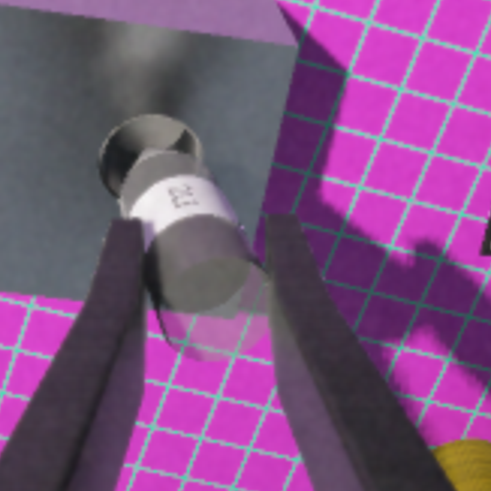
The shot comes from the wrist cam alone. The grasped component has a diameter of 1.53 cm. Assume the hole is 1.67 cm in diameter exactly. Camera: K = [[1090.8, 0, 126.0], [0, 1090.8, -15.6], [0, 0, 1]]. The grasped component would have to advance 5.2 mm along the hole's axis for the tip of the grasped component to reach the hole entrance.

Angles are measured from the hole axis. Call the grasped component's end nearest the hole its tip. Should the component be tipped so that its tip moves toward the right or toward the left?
Its tip should move toward the right.

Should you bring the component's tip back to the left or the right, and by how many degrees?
The right, 7.5°

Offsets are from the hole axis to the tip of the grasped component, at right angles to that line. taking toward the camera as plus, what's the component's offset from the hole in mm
+4 mm

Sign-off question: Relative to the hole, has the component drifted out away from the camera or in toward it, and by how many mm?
In toward the camera, 4 mm
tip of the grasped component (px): (151,157)
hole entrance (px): (151,163)
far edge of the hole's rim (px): (157,205)
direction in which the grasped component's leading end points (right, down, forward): [-0.17, -0.30, 0.94]
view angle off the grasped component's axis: 28.5°
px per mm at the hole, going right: 5.9
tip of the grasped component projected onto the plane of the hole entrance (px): (149,142)
